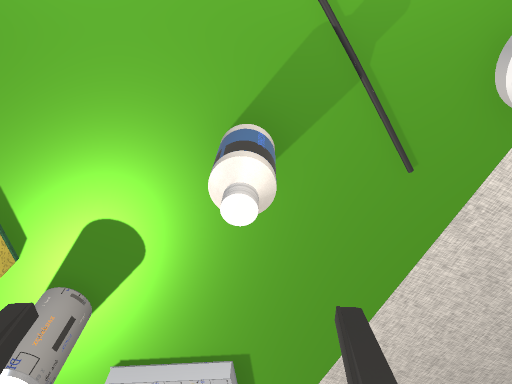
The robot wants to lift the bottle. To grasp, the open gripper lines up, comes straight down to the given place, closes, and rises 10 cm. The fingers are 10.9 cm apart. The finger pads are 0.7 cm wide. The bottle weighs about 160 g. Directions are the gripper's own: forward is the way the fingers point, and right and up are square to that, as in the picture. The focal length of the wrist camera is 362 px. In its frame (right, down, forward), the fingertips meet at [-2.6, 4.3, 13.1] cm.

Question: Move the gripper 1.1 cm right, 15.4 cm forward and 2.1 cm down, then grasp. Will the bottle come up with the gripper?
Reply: No.
